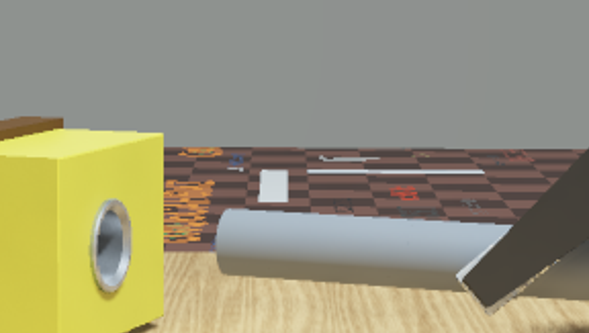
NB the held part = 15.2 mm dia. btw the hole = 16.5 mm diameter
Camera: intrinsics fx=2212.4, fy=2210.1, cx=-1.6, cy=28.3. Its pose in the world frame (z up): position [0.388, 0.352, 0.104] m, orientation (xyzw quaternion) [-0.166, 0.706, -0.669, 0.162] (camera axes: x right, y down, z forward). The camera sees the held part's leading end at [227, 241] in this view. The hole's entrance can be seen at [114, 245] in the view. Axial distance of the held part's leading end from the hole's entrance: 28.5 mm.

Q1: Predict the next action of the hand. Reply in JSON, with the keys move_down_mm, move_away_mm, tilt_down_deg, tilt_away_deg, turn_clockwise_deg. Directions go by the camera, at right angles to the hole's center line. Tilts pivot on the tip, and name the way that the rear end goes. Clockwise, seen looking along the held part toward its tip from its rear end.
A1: {"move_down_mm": 2.6, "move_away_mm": 0.4, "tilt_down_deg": 0, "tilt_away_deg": 0, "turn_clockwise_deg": 0}
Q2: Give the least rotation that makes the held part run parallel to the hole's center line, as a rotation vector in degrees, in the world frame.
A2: [0, 0, 0]
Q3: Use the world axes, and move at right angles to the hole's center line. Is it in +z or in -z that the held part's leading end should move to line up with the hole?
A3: -z
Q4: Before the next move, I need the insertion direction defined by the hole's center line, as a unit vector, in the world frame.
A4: [1.00, 0.00, 0.00]
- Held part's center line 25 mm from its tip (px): [332, 248]
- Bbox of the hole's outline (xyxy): [99, 210, 128, 280]
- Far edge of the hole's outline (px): [127, 246]
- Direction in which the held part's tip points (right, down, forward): [-0.89, -0.02, 0.45]
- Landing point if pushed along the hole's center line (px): [114, 234]
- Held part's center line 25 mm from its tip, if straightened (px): [332, 248]
